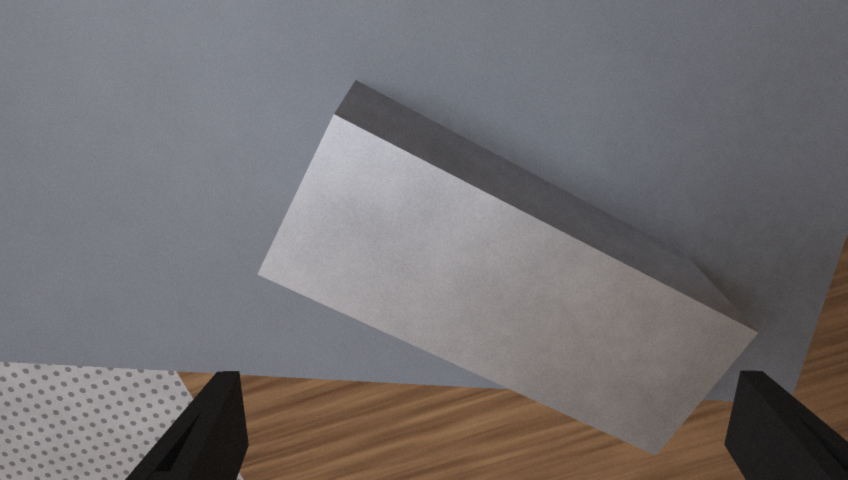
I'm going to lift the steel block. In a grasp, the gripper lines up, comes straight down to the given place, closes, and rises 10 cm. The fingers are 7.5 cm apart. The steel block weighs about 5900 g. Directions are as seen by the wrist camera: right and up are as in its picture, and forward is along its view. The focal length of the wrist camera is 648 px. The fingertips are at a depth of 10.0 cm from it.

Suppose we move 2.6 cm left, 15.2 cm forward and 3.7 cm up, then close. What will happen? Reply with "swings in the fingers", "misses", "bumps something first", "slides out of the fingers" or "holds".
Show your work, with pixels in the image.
Open fingertips: [287, 212] and [479, 211]
Their height above the table: 3.8 cm
Way in: a finger hits the steel block at [496, 263].
Answer: bumps something first

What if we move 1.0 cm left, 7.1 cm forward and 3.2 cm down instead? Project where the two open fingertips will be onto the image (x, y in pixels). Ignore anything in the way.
[280, 460] and [565, 460]

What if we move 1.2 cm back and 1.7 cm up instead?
[219, 309] and [774, 309]

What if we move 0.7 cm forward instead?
[256, 397] and [710, 397]
